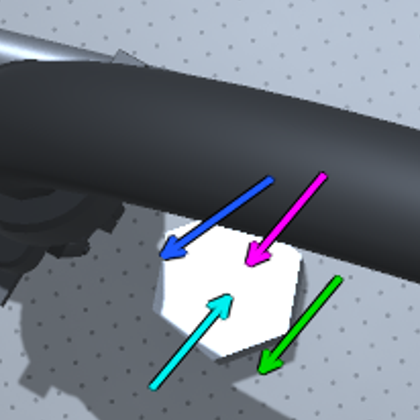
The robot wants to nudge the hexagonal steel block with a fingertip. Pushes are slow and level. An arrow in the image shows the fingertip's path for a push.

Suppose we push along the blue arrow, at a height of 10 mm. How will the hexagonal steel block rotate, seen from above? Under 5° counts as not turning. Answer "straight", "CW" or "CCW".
CCW
